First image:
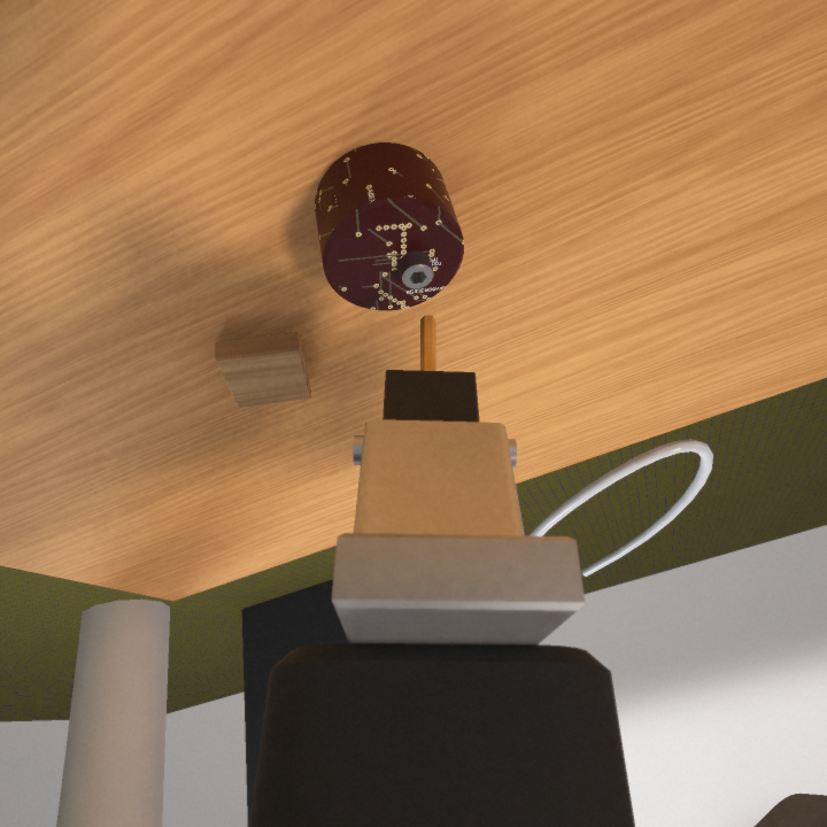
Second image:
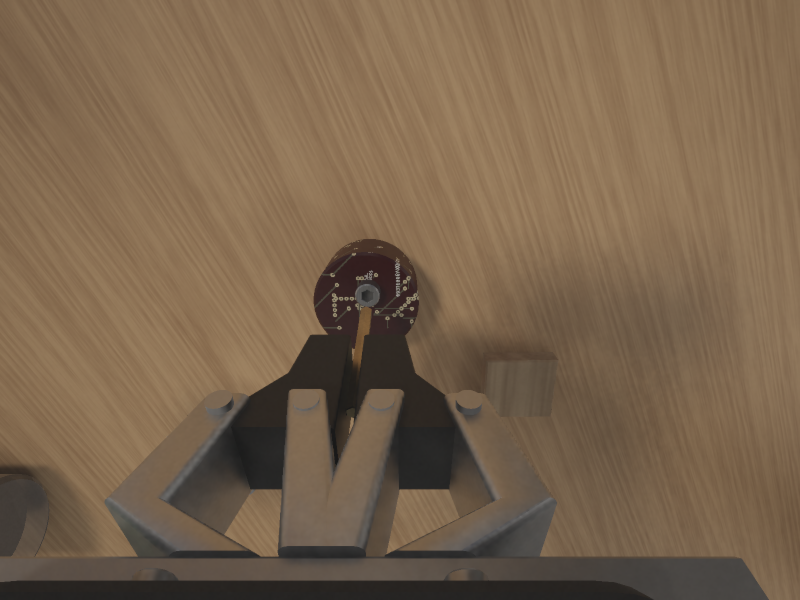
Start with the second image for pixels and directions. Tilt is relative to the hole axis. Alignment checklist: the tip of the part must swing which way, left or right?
right
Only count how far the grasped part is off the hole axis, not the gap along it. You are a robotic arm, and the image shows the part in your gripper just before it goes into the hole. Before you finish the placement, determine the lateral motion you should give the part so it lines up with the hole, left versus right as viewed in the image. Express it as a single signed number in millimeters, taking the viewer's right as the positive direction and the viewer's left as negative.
-0.8 mm
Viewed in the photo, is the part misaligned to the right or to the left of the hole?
Right
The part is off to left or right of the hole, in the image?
Right
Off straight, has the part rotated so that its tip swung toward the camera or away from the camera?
Toward the camera
